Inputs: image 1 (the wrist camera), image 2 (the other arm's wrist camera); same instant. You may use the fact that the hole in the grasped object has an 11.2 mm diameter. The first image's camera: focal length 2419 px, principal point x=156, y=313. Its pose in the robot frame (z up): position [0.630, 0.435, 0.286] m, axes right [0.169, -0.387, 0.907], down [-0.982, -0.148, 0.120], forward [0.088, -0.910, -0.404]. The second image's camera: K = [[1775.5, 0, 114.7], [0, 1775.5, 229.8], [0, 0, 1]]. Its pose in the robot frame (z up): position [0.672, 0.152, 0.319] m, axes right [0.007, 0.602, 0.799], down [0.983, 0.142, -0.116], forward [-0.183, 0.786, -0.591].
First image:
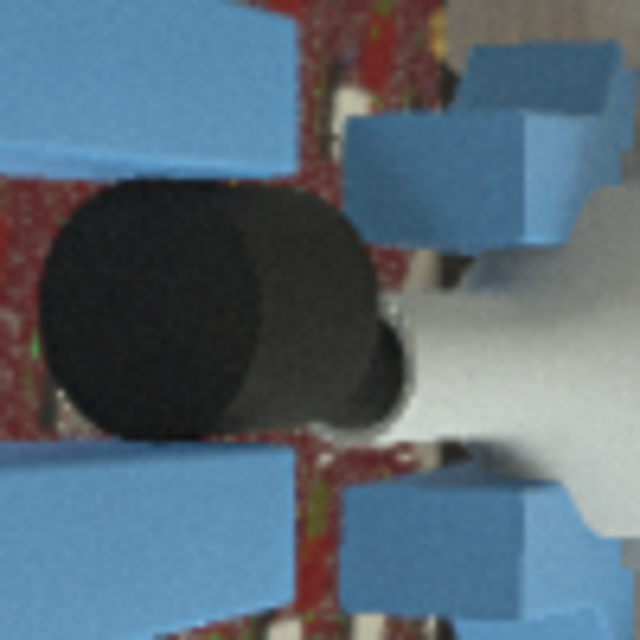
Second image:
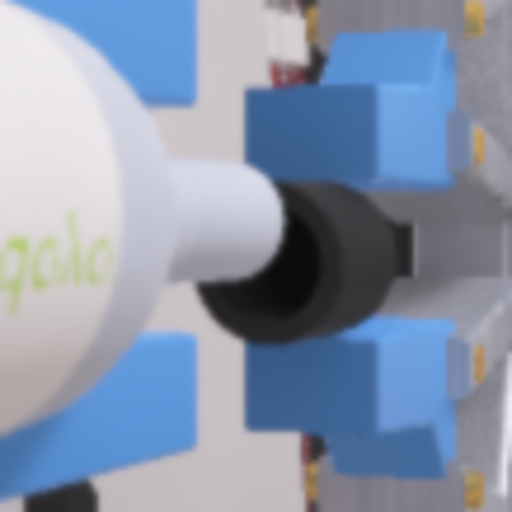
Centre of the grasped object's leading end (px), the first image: x=274, y=307
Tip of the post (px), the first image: x=349, y=367
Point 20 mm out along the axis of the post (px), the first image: x=186, y=371
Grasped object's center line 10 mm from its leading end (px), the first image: x=190, y=309
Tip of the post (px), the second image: x=229, y=221
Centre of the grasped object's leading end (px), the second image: x=265, y=263
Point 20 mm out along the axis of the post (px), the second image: x=308, y=222
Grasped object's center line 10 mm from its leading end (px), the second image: x=304, y=259
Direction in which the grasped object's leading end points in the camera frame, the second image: [-0.46, 0.02, -0.89]
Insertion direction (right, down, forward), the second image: [-0.45, 0.00, -0.89]
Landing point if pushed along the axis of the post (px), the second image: x=226, y=264
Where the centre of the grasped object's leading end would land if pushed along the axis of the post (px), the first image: x=345, y=309
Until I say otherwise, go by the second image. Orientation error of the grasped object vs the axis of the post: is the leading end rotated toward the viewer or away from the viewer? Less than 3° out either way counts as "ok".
ok
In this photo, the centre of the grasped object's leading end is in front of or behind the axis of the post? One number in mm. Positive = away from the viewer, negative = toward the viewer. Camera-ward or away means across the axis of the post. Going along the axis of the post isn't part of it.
0.4
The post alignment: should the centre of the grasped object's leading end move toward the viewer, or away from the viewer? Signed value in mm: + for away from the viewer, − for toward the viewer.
-0.4
